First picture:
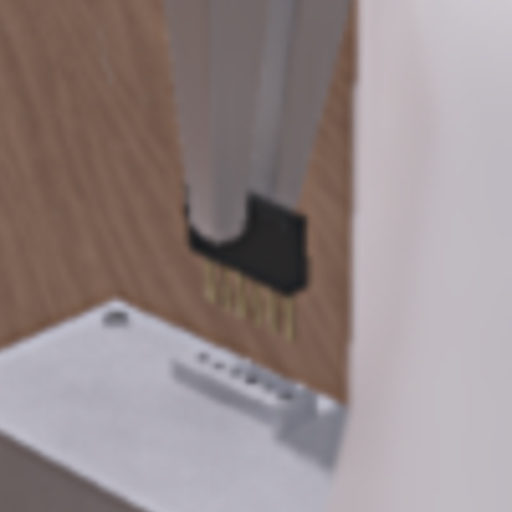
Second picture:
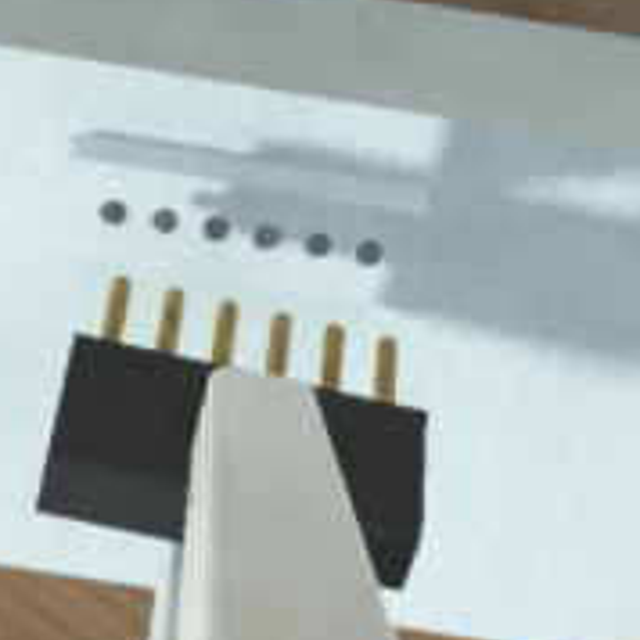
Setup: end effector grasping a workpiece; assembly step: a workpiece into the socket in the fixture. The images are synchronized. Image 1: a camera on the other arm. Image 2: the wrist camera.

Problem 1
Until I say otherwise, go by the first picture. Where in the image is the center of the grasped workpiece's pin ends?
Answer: (251, 318)
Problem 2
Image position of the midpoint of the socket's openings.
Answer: (243, 376)
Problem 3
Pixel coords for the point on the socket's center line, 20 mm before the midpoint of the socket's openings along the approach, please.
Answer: (245, 260)
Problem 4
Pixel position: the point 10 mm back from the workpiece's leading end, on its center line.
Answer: (247, 262)
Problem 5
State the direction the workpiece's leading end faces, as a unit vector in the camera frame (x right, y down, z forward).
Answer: [0.06, 0.83, 0.56]
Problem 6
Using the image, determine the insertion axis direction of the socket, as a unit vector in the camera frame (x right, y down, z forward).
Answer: [-0.02, 0.86, 0.50]
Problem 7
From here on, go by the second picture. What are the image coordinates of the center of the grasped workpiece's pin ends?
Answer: (255, 314)
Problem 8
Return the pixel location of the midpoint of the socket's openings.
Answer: (241, 234)
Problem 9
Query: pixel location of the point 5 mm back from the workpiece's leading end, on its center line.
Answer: (248, 361)
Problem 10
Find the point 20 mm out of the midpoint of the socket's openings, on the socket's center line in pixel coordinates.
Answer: (224, 389)
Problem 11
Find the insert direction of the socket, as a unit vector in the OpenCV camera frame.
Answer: [0.07, -0.59, 0.81]
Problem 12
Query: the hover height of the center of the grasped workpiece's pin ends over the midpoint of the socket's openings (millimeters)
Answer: 11
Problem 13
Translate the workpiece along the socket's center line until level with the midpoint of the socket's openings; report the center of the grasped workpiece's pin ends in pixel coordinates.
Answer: (262, 237)
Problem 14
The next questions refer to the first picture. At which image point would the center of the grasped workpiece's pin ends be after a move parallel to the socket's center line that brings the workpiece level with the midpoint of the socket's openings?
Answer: (250, 379)
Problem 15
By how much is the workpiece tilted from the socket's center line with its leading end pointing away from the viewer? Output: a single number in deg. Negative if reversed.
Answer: 4
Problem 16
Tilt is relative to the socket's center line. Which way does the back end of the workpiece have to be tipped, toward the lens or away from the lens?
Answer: Away from the lens
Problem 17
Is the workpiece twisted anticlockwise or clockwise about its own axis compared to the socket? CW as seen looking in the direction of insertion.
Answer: clockwise
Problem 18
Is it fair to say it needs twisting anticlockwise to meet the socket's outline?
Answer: Yes
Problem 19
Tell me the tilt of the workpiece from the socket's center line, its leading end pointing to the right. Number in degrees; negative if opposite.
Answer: 4
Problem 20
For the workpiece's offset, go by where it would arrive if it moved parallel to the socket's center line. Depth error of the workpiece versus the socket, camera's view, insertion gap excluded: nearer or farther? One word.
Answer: nearer
